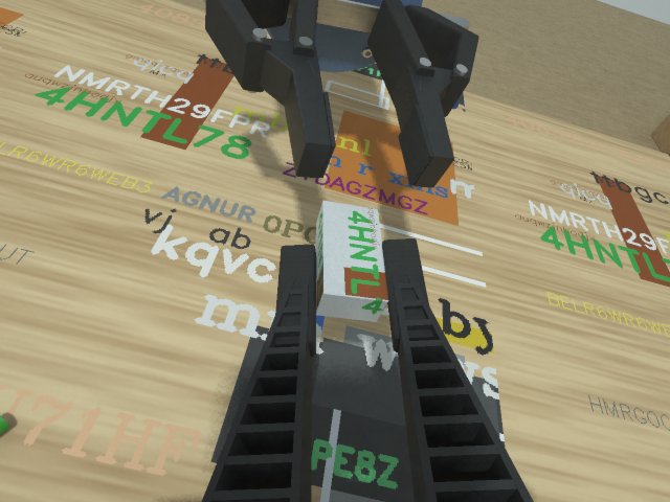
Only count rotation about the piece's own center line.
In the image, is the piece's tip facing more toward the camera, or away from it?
Away

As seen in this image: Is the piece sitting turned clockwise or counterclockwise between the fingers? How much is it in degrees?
17° clockwise
